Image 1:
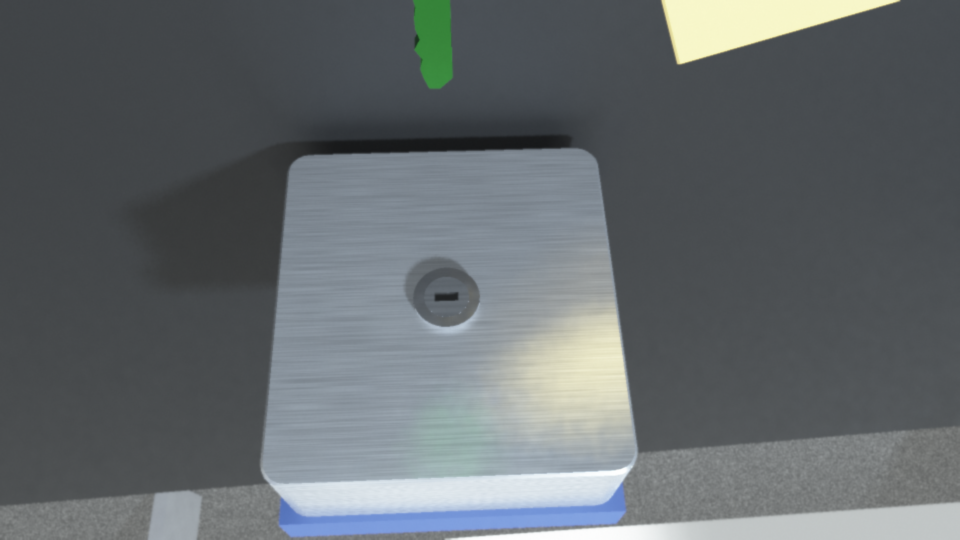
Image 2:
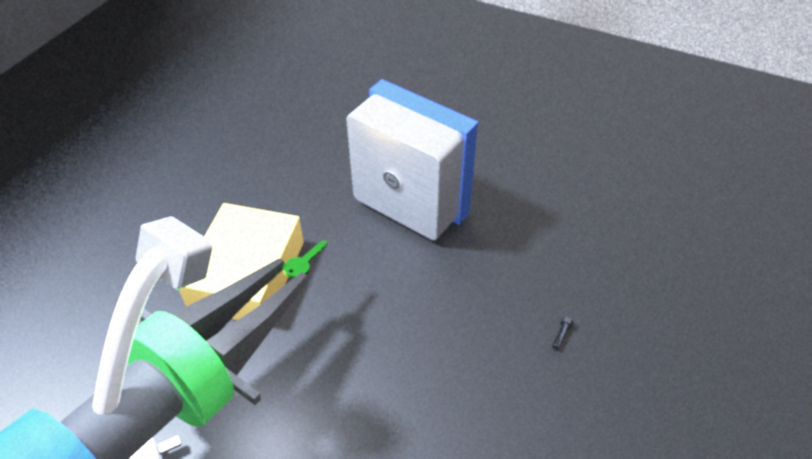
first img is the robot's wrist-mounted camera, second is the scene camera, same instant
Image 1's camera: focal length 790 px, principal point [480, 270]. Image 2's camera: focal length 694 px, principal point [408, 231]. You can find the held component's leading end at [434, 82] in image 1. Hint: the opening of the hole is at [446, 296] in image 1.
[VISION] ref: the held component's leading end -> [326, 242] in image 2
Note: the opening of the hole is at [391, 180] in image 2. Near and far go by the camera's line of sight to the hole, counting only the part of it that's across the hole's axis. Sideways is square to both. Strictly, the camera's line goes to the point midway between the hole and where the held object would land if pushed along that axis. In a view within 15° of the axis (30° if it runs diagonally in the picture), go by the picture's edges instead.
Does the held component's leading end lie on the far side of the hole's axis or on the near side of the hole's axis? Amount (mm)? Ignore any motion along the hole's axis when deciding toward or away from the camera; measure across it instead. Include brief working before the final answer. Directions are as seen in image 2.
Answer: Image 2: leading end at [326, 242], hole at [391, 180]
Image 1: leading end at [434, 82], hole at [446, 296]
Let g be the gap along the axis, d the offset away from image 2's camera, and s the offset downward in image 2
s ≈ -0.5 mm
In image 2 it looks 71.0 mm out along the axis: 0.83 g + 0.56 d = 71.0
In image 1 it looks 0.1 mm across the axis (right is positive): 0.55 d - 0.83 s = 0.1
Solving: g = 85.9 mm, d = -0.6 mm
=> Near side, 0.6 mm
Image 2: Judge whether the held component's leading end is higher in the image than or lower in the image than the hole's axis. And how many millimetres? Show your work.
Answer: Leading end at [326, 242], hole at [391, 180]
Gap along the axis ≈ 86.3 mm
Pushed straight in, it lands at [391, 180]
Its miss has a component of 0.5 px toward the top of the picture
Scale that way ≈ 1.16 px/mm
Offset = 0.5 / 1.16 = 0.4 mm
=> Higher, 0.4 mm
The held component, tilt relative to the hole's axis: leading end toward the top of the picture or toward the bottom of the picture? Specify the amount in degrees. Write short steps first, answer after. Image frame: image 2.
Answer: Leading end at [326, 242]
30 mm back along its center line: [301, 264]
If it were straight, that would be at [301, 266]
The difference has a component of 1.8 px toward the top of the picture
At about 1.3 px/mm, that's 1.8 / 1.3 = 1.4 mm
Its tail end leans asin(1.4 / 30) = 3° that way, so its leading end points toward the bottom of the picture
=> Down, 3°
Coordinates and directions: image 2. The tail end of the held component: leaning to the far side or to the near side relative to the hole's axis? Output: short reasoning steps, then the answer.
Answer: Leading end at [326, 242]
30 mm back along its center line: [301, 264]
If it were straight, that would be at [301, 266]
The difference has a component of 1.3 px to the near side
At about 0.54 px/mm, that's 1.3 / 0.54 = 2.4 mm
Its tail end leans asin(2.4 / 30) = 5° that way, so its leading end points to the far side
=> Near side
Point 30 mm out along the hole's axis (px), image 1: [443, 240]
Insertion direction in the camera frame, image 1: [-0.01, 0.48, 0.88]
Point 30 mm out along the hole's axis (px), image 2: [370, 201]
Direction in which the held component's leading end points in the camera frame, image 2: [0.58, -0.55, 0.60]
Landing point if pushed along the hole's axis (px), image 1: [446, 298]
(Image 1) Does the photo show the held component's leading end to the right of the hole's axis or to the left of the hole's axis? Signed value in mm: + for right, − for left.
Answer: 0.1
